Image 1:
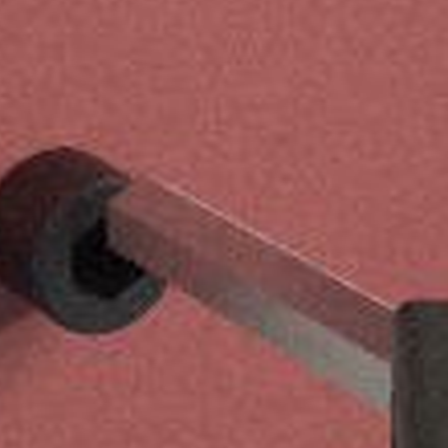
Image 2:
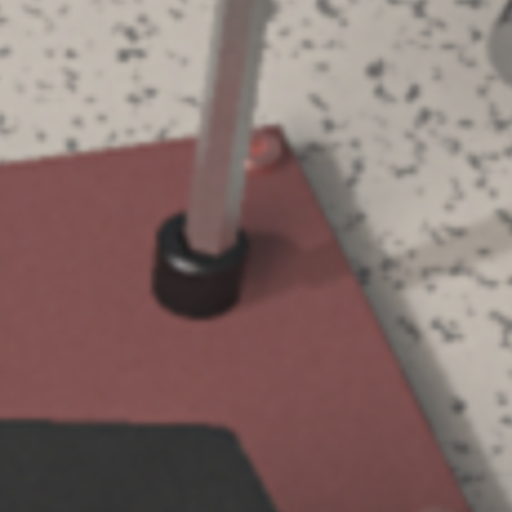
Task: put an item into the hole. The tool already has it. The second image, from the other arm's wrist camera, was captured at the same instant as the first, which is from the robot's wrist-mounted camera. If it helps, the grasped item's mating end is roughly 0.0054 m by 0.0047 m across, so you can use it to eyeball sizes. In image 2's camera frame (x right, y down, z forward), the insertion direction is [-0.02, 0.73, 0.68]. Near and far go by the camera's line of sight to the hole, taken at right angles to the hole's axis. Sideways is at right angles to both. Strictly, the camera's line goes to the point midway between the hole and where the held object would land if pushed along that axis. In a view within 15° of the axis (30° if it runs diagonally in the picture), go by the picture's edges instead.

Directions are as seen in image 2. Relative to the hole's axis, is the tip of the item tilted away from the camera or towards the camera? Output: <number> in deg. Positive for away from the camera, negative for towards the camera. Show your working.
If it were straight, the item would be seen about 47° from end-on
It's seen about 47° from end-on
Its rear end leans 47 - 47 = 0°
=> 0

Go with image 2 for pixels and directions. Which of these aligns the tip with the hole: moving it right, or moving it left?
left

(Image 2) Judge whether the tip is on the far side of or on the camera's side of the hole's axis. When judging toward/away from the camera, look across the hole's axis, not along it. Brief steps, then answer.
Image 2: tip at [209, 239], hole at [202, 238]
Image 1: tip at [141, 216], hole at [109, 258]
Let g be the gap along the axis, d the offset away from image 2's camera, and s the offset to the right in image 2
s ≈ 0.8 mm
In image 2 it looks -0.1 mm out along the axis: 0.73 g + 0.68 d = -0.1
In image 1 it looks -3.1 mm across the axis (down is positive): 0.96 d + 0.27 s = -3.1
Solving: g = 3.1 mm, d = -3.5 mm
=> camera's side

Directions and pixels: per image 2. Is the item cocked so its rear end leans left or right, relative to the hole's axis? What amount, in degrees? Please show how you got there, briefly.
Tip at [209, 239]
30 mm back along its center line: [240, 20]
If it were straight, that would be at [239, 19]
The difference has a component of 1.1 px right
At about 10.2 px/mm, that's 1.1 / 10.2 = 0.1 mm
Its rear end leans asin(0.1 / 30) = 0° that way
=> 0 degrees

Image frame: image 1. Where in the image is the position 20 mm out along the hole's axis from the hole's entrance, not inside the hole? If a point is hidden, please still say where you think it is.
[277, 364]

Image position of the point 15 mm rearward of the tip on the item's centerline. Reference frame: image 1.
[269, 289]

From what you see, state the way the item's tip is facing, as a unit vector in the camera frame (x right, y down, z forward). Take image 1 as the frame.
[-0.55, -0.20, 0.81]

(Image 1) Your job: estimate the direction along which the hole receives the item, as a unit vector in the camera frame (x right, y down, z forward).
[-0.55, -0.21, 0.81]

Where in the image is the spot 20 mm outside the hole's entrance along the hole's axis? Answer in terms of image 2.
[221, 96]

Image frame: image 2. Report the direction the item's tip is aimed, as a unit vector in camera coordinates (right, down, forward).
[-0.02, 0.73, 0.69]

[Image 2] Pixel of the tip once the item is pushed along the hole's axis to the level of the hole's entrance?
[207, 260]

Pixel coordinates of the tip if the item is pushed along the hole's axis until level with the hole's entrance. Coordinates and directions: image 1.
[117, 202]
